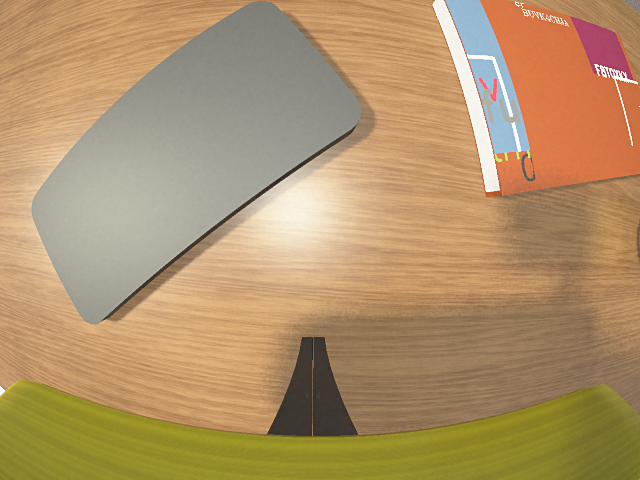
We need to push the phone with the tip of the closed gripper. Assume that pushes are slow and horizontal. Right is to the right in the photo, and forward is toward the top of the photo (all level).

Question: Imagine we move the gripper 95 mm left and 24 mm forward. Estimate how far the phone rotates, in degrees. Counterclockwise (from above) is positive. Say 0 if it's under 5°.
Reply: -14
